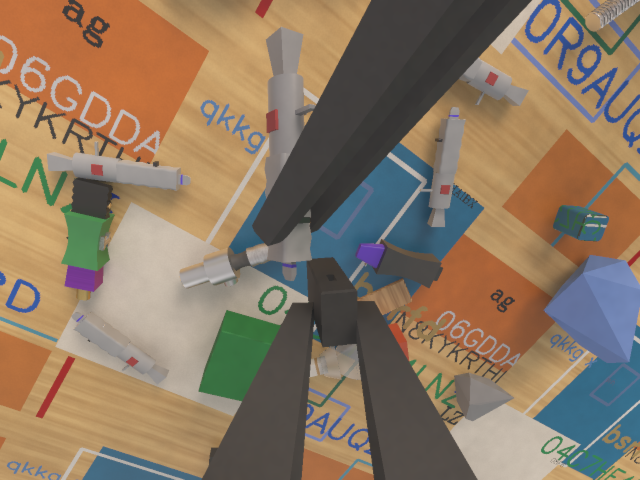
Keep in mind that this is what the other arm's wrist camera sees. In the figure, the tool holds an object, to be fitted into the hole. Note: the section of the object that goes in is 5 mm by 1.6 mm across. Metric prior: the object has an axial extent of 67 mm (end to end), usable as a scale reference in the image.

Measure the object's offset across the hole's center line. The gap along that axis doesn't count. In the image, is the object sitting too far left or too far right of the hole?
Left
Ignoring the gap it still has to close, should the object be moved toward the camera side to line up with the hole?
No
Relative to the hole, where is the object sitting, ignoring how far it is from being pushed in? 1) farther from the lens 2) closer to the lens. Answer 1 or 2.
2
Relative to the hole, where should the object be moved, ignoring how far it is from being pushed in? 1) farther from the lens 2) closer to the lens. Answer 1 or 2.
1
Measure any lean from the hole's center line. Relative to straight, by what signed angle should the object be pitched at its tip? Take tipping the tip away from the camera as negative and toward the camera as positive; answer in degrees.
-8.8°
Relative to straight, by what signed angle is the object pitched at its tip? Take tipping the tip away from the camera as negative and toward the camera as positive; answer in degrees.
+8.8°
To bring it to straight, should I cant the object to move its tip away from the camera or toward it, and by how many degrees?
Tip away from the camera, 8.8°
